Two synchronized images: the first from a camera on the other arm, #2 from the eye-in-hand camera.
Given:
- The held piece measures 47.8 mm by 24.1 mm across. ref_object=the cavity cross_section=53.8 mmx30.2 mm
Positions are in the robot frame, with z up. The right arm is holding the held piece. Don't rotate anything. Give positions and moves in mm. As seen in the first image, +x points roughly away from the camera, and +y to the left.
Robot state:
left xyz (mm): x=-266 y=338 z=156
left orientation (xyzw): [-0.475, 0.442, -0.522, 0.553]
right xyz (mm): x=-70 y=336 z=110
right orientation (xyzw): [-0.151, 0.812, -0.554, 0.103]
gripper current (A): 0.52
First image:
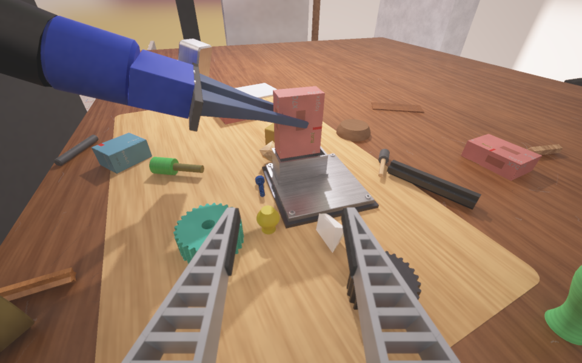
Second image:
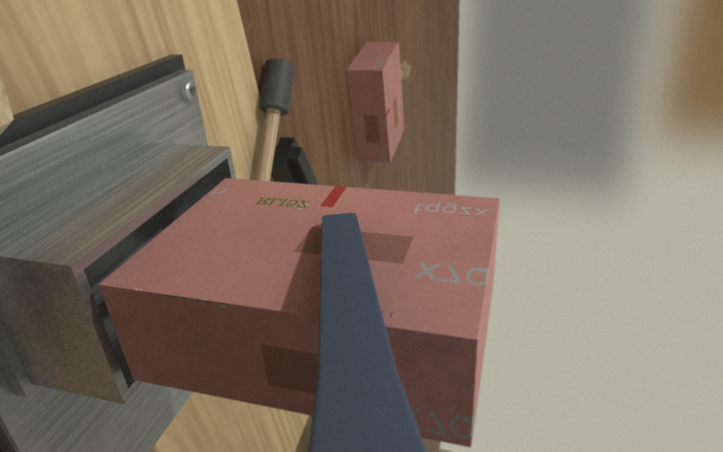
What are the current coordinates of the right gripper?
x=-70 y=336 z=110
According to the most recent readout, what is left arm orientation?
[-0.475, 0.442, -0.522, 0.553]
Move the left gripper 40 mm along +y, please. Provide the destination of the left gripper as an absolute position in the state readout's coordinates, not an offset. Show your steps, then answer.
Now at x=-266 y=338 z=156
Move by x=0 y=40 z=0
x: -266 + 0 = -266
y: 338 + 40 = 378
z: 156 + 0 = 156
Answer: x=-266 y=378 z=156
